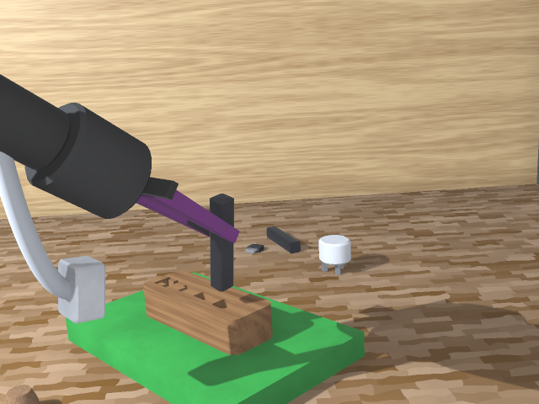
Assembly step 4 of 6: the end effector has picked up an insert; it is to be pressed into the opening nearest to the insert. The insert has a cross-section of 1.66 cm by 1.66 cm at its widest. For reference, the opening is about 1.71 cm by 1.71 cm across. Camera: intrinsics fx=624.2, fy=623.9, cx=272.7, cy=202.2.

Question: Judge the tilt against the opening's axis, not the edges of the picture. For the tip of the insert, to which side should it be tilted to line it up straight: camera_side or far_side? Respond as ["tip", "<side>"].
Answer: ["tip", "camera_side"]
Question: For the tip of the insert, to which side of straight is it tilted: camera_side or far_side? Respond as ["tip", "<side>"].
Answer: ["tip", "far_side"]
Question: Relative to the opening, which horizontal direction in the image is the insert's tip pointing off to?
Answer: Left
